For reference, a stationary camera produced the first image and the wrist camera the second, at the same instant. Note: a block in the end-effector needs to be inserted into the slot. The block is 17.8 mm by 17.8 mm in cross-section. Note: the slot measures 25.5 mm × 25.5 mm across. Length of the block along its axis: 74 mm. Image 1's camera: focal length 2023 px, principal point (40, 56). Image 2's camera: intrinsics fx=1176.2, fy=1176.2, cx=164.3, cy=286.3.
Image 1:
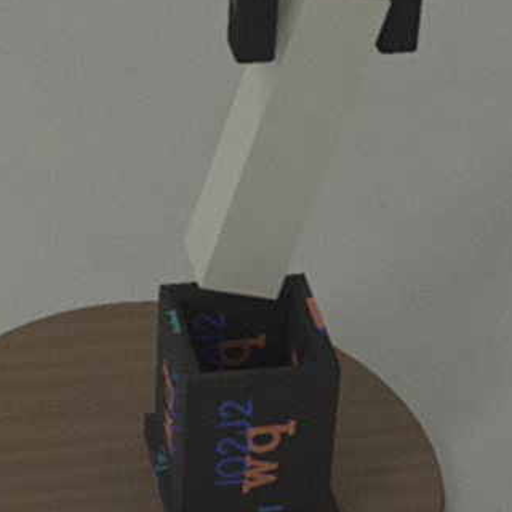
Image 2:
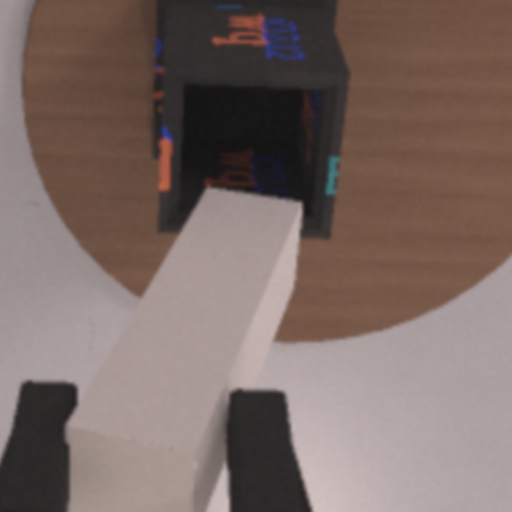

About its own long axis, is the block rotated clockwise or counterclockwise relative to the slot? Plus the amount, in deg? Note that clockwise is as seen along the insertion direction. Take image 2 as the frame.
0.0°
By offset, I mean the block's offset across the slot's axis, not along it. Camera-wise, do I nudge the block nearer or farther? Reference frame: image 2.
nearer
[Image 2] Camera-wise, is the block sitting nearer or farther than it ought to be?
farther
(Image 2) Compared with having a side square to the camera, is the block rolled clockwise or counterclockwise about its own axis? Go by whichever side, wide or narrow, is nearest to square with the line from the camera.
Counterclockwise
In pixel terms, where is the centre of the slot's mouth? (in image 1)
(247, 324)
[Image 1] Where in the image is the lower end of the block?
(229, 270)
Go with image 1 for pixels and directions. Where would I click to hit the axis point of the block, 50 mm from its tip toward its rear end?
(301, 76)
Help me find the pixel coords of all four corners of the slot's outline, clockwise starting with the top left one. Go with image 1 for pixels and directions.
(178, 293), (291, 284), (319, 357), (200, 367)
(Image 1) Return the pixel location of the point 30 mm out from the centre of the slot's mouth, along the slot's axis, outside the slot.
(254, 211)
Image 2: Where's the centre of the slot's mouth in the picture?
(250, 156)
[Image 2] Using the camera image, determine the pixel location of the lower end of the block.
(251, 237)
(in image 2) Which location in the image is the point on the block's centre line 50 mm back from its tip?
(178, 388)
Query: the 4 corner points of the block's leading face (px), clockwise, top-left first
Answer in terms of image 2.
(207, 187), (302, 202), (293, 286), (203, 270)
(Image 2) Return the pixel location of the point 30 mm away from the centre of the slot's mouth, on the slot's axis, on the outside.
(259, 230)
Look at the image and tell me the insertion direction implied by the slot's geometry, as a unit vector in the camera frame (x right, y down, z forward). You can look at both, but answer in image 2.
[0.01, -0.50, 0.87]
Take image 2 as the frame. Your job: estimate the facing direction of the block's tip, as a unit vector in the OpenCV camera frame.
[0.28, -0.49, 0.82]
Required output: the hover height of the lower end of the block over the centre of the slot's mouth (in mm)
4 mm
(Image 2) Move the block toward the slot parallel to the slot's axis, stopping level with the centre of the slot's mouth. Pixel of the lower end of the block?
(250, 228)
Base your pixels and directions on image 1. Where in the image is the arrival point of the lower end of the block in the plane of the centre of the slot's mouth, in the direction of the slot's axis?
(228, 283)
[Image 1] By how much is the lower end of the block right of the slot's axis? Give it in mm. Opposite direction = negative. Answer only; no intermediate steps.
-5
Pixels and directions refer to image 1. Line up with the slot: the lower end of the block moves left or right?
Right
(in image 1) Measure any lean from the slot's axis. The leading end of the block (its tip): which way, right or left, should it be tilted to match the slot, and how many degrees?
Right, 14.6°
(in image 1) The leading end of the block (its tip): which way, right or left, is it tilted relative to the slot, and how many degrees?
Left, 14.6°
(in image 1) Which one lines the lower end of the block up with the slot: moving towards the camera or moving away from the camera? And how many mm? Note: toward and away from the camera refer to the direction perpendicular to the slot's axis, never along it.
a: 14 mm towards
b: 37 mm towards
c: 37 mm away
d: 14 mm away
a
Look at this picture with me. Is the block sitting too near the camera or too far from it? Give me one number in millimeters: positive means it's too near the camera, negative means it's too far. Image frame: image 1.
-14 mm
